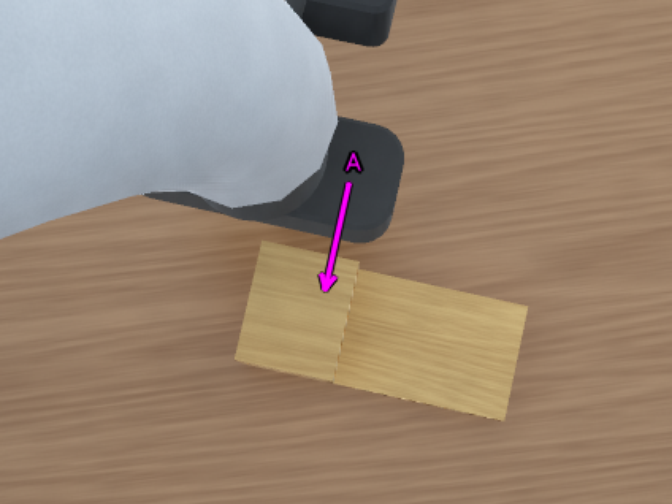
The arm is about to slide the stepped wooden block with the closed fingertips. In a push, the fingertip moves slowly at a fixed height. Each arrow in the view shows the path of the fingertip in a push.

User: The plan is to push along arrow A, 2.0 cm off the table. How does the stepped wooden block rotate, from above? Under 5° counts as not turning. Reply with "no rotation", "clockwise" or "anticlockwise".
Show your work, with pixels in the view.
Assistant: The push goes from [348, 184] to [325, 288].
In the view, it goes mostly down.
The center of mass is at [352, 327].
The push's line passes left of the center of mass.
Pushing down, left of the center of mass, turns it counterclockwise.
Answer: anticlockwise
